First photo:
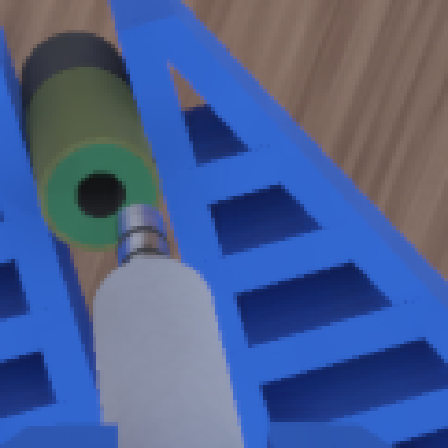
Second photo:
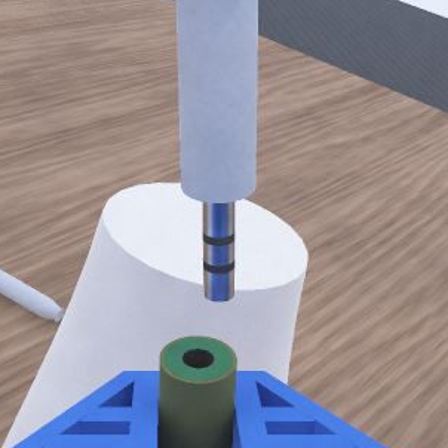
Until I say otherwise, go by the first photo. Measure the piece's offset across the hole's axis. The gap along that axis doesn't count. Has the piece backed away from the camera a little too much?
No
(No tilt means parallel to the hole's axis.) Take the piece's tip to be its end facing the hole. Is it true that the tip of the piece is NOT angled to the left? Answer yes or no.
yes
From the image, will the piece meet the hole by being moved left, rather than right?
Yes
